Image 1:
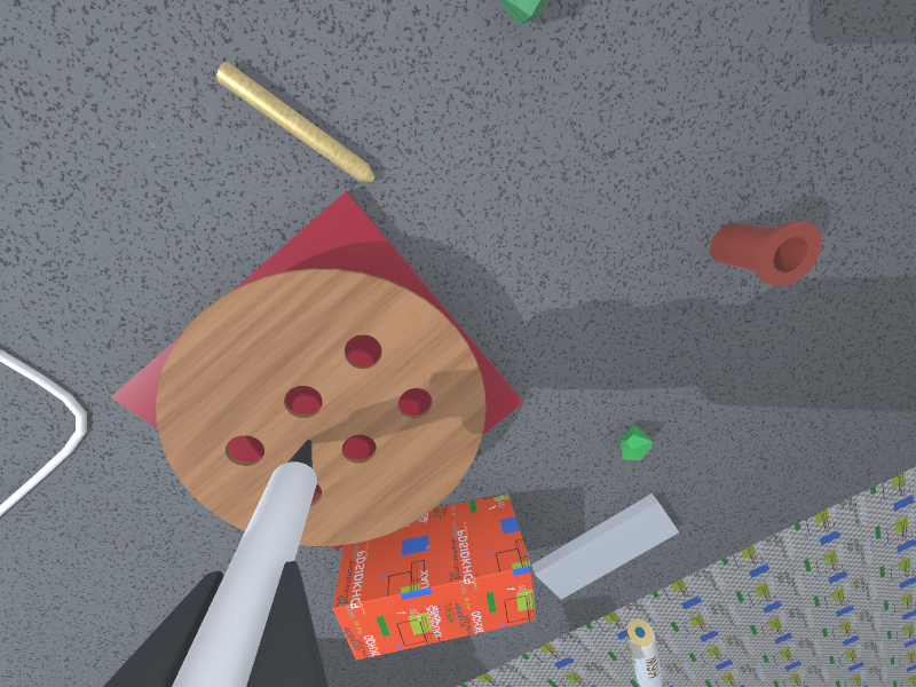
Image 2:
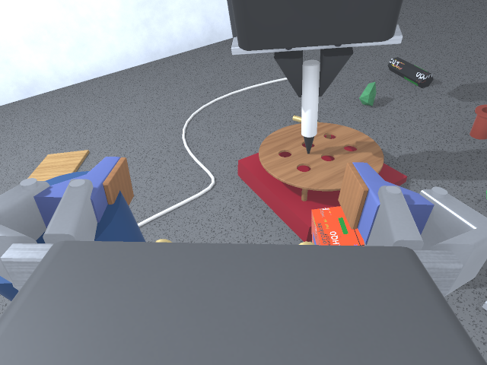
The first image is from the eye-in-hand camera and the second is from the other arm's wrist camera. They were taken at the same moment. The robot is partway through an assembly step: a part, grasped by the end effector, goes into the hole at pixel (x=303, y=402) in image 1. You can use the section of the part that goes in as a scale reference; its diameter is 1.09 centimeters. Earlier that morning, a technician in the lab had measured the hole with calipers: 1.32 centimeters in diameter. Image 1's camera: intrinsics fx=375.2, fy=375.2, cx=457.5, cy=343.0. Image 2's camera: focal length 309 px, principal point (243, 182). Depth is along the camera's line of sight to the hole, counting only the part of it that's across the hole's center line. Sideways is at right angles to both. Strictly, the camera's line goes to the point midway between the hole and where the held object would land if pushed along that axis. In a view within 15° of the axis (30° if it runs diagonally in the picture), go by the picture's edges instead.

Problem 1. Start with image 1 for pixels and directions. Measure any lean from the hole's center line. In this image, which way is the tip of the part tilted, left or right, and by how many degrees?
Right, 2.3 degrees
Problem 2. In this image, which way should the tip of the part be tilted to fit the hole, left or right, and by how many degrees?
Left, 2.3 degrees
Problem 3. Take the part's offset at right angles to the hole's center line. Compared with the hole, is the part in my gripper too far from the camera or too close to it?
It's too far from the camera.
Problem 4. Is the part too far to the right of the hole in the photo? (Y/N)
Y
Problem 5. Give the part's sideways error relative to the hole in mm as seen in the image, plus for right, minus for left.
+6 mm
